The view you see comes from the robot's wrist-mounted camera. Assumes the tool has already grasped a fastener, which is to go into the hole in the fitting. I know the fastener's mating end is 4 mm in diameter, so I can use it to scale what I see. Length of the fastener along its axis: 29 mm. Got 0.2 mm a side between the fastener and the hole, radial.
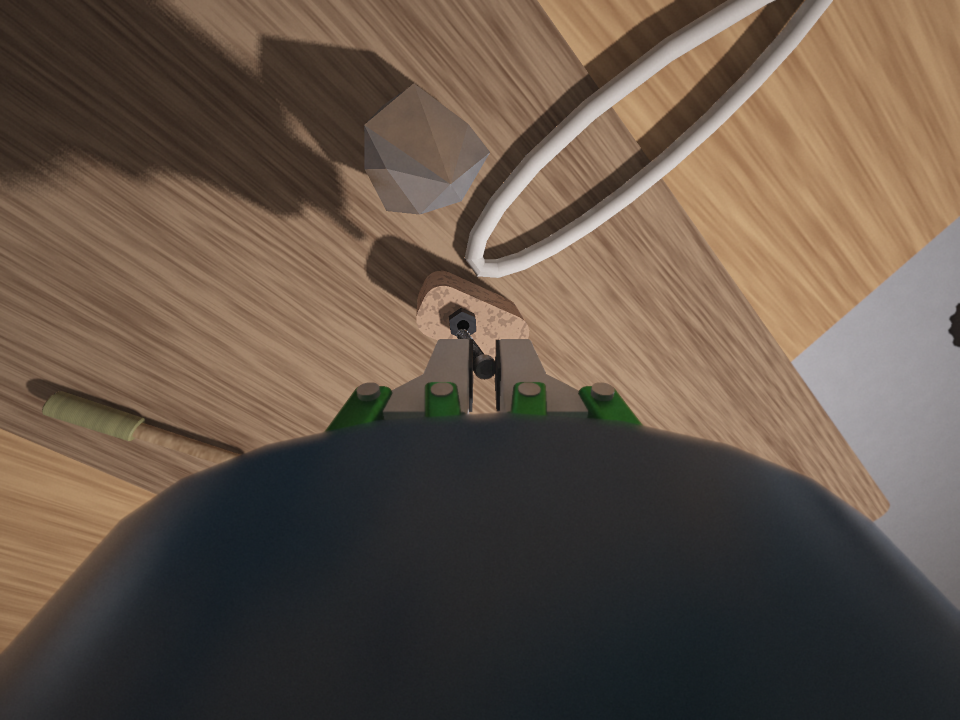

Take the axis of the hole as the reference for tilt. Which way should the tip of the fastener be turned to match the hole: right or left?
Right
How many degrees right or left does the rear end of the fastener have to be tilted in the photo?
9° left.
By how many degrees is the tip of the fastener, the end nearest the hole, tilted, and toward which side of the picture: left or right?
9° to the left
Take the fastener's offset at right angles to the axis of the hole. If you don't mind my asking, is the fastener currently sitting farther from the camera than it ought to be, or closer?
closer
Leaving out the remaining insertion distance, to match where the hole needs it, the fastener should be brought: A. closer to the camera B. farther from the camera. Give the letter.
B
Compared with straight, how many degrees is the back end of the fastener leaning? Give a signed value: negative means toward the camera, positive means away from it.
-3°
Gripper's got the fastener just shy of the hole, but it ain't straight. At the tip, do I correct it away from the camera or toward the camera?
Toward
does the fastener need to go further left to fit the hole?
no
